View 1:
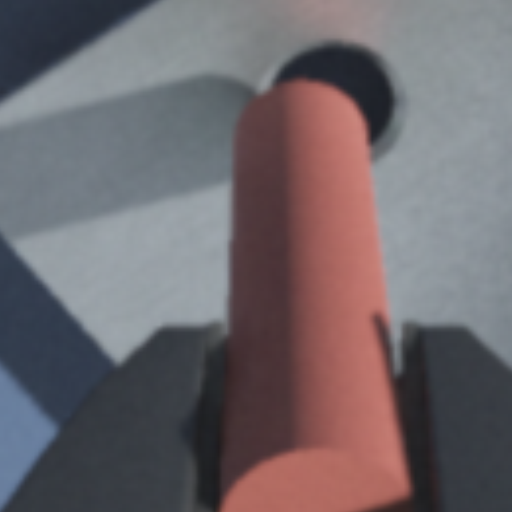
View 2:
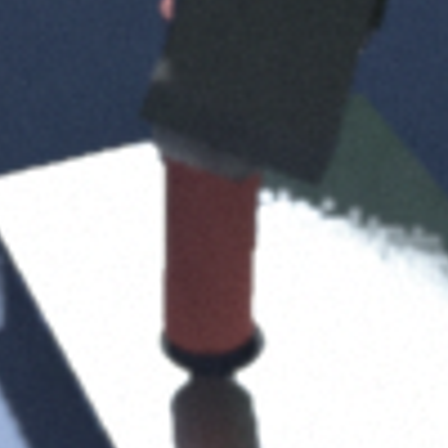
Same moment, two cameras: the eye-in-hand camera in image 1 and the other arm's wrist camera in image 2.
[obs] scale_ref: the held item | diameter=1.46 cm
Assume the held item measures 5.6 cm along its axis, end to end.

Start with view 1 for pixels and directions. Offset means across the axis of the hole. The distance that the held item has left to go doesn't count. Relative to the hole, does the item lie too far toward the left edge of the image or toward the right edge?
It lies too far toward the left edge.

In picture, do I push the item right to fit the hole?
Yes

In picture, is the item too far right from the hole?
No
